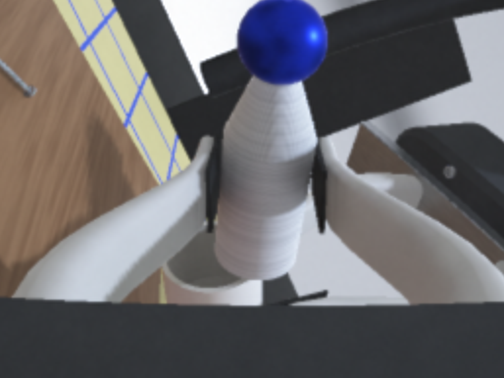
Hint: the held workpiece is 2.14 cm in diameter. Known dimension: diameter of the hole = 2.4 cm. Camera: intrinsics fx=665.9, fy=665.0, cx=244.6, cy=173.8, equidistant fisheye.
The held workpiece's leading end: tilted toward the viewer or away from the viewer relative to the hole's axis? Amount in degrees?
1.0° toward
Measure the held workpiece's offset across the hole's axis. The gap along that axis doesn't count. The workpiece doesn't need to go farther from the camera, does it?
Yes, it does.
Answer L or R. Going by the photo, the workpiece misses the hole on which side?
R
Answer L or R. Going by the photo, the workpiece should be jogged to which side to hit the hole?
L
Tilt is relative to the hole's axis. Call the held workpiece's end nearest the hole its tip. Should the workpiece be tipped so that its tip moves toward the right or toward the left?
Its tip should move toward the right.
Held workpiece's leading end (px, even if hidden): [255, 252]
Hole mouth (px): [210, 254]
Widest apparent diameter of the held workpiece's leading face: 77 px
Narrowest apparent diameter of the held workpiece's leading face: 53 px
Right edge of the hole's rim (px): [256, 253]
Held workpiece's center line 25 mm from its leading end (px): [265, 176]
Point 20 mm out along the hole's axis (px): [206, 196]
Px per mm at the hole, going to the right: 3.8
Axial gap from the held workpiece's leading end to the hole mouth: 1.5 mm
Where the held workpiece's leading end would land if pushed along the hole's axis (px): [255, 256]
